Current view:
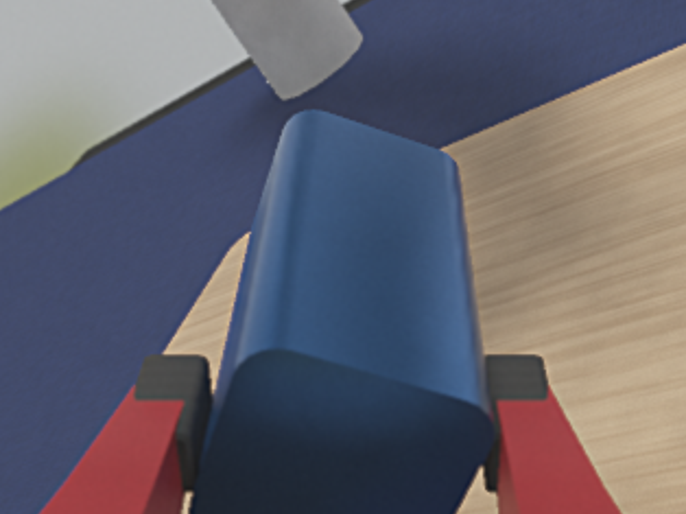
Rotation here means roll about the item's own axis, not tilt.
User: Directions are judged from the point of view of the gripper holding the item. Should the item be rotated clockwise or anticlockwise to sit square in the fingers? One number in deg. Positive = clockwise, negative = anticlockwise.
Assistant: -19.5
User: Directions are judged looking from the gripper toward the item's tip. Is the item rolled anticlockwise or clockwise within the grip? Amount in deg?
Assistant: clockwise, 19.5°
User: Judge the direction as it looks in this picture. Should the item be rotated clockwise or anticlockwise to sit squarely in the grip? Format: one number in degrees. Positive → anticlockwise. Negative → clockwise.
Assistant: 19.5
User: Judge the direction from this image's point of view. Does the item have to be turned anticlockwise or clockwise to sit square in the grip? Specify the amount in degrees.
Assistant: anticlockwise, 19.5°
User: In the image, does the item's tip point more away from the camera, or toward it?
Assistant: away
